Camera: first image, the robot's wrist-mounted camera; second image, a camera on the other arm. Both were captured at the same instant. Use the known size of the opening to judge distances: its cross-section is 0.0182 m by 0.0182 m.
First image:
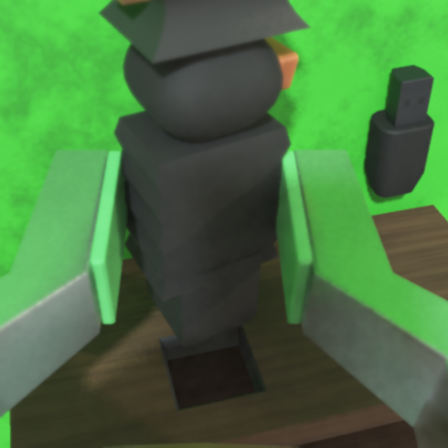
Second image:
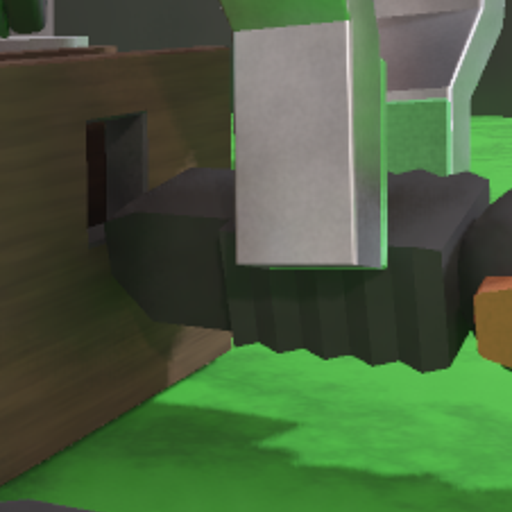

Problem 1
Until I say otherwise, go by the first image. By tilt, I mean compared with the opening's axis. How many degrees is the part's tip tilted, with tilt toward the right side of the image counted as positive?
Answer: -1.5°
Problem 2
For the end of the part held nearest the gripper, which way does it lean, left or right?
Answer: right
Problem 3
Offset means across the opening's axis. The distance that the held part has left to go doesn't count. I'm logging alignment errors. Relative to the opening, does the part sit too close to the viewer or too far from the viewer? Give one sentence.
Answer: It sits too far from the viewer.
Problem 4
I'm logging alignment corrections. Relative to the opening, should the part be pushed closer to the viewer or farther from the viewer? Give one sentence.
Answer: It should be pushed closer to the viewer.
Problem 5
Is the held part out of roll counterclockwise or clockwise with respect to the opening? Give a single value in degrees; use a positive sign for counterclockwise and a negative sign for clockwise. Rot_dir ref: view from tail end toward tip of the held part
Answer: 14.7
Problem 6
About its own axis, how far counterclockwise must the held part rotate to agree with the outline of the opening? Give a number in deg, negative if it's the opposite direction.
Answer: -14.7
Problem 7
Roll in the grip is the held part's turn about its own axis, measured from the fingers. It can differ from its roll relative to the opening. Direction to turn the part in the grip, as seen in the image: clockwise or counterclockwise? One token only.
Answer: clockwise
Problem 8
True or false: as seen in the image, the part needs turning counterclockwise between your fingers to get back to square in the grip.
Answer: False
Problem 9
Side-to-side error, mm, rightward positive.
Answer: -2.2 mm
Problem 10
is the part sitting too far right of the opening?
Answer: no
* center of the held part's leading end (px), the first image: (200, 329)
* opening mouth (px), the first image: (210, 363)
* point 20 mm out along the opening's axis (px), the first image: (209, 300)
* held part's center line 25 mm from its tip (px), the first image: (200, 248)
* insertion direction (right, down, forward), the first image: [0.02, 0.78, 0.63]
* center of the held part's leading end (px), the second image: (121, 237)
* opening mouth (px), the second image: (118, 177)
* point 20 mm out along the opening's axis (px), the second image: (236, 184)
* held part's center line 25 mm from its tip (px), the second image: (268, 251)
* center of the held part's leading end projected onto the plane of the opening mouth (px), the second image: (119, 237)
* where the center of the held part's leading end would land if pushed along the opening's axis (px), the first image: (200, 330)
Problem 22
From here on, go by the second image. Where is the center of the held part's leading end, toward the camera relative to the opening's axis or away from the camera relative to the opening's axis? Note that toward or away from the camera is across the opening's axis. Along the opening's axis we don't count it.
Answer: away
